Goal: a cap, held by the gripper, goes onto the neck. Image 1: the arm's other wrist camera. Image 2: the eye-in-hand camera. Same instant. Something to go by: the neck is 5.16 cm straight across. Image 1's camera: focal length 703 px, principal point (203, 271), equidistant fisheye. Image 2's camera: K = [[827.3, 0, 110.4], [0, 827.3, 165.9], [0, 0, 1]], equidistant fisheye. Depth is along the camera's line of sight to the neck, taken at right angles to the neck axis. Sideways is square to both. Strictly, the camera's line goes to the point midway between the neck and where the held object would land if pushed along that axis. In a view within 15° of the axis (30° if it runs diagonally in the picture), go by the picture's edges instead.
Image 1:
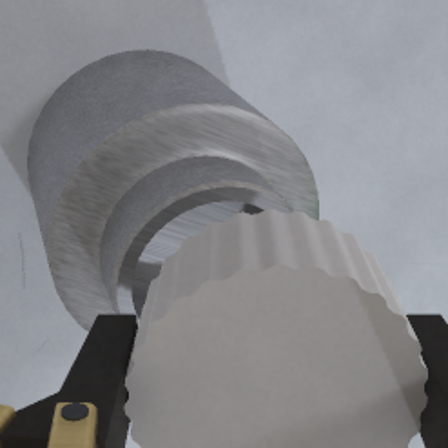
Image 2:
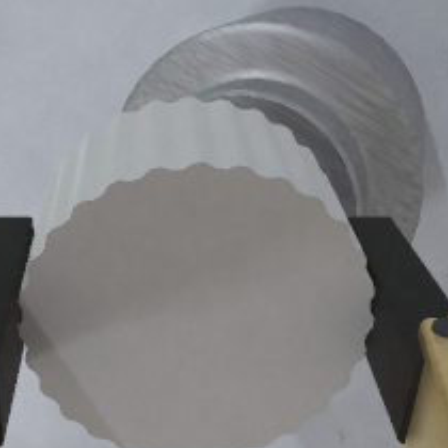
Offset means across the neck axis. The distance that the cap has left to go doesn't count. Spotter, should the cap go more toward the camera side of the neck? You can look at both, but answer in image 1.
Yes
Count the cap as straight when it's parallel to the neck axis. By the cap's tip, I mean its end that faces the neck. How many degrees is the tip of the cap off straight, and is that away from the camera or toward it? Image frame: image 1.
17°, away from the camera
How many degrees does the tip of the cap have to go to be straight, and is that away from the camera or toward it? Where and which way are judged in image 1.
17°, toward the camera
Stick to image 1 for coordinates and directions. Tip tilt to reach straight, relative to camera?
17° toward the camera.
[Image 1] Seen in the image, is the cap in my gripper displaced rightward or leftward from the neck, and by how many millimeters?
Rightward, 3.9 mm
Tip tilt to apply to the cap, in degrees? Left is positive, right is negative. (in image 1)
+13°
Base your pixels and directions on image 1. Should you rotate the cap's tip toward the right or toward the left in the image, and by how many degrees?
Toward the left, 13°
